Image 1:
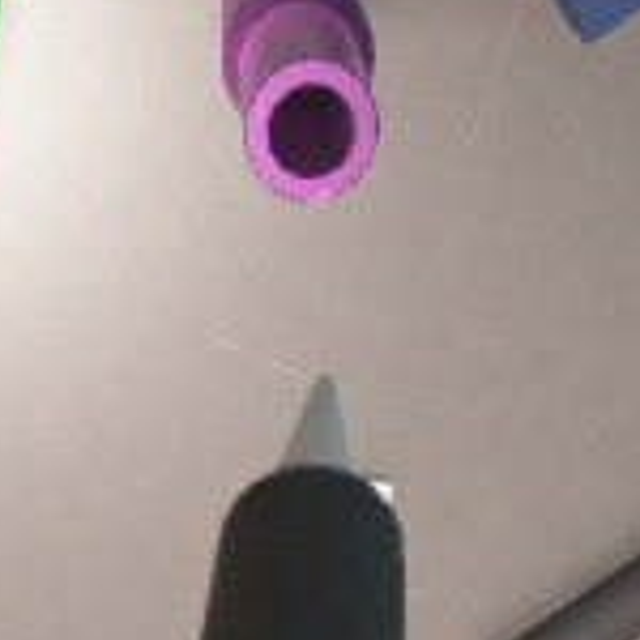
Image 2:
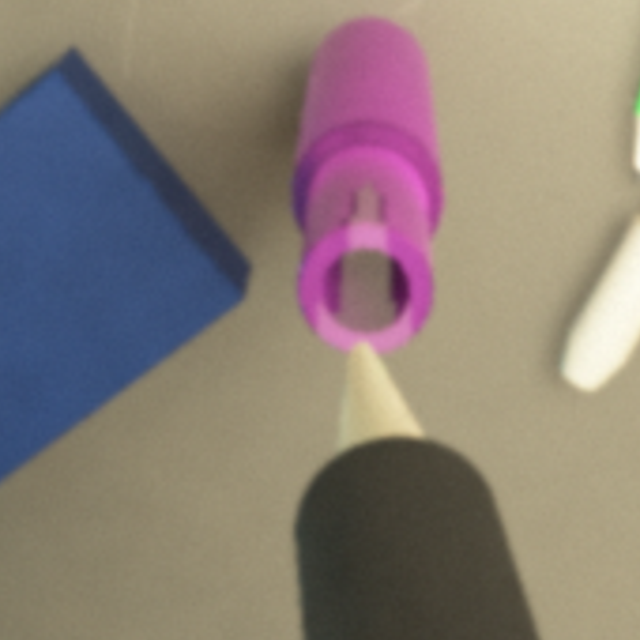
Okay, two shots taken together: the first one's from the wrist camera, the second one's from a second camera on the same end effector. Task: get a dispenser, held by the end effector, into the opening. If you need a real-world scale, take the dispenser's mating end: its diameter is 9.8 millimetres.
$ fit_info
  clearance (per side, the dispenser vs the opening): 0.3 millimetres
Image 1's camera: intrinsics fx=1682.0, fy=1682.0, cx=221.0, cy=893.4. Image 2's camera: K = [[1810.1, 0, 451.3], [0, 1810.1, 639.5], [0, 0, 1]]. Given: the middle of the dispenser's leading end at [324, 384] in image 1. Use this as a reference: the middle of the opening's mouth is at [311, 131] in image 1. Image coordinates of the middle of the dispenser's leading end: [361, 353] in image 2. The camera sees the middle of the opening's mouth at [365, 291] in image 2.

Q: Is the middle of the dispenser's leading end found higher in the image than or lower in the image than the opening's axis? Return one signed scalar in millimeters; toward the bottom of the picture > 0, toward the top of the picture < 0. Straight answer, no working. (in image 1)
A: 11
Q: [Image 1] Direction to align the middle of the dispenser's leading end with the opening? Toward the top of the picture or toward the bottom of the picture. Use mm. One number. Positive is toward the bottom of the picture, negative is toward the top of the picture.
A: -11
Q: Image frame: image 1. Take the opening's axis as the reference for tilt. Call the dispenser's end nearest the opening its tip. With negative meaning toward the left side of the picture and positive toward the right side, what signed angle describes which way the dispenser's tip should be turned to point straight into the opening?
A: -4.4°
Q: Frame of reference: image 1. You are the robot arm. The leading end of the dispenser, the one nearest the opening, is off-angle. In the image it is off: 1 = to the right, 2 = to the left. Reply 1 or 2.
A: 1
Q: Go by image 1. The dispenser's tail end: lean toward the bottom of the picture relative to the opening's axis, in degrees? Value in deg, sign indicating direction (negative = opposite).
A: -0.1
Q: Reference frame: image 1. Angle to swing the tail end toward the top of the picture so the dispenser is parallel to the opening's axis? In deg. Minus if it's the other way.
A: -0.1
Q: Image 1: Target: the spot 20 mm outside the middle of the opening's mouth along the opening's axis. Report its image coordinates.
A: [319, 175]
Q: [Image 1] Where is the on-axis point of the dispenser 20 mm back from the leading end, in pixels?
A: [317, 466]
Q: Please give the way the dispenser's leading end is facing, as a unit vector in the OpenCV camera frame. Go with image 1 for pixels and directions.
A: [0.08, -0.60, 0.80]
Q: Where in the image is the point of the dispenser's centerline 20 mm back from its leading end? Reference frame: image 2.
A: [378, 438]
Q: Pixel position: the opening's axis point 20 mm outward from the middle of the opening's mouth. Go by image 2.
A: [364, 349]
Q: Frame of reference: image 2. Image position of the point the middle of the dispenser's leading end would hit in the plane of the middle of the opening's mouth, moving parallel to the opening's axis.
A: [365, 196]
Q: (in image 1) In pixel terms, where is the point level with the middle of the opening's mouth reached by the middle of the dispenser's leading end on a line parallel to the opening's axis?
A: [303, 230]
